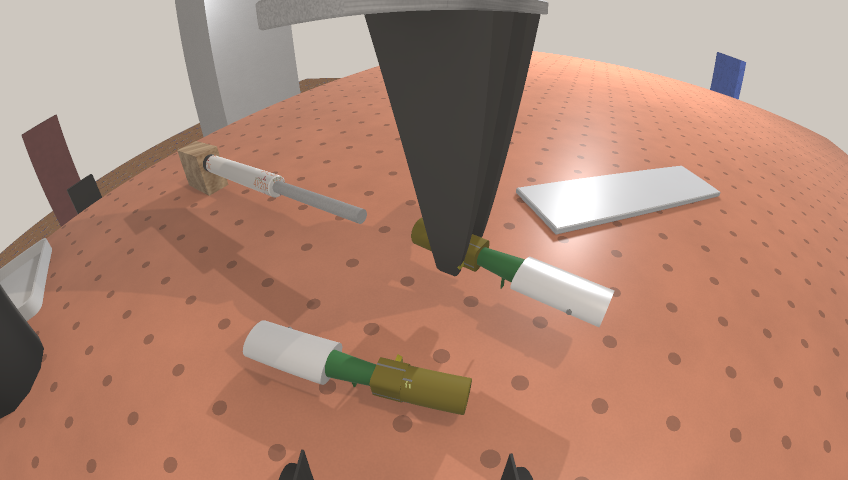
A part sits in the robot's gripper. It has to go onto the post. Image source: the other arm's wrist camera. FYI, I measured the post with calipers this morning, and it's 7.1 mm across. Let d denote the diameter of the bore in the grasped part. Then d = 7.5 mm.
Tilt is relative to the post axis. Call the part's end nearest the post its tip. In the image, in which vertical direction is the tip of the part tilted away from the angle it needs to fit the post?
Up
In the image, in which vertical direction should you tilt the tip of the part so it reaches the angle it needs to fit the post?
Down
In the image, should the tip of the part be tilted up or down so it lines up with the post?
down
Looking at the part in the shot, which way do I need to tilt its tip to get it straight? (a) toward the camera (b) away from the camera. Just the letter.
a
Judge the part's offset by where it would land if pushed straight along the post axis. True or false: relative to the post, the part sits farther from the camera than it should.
True
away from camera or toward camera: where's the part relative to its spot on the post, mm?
away from camera, 1.3 mm
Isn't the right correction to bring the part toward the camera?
Yes
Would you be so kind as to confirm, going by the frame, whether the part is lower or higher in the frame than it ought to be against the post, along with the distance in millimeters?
Higher, 2.6 mm
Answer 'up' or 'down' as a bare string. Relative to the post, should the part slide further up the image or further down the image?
down
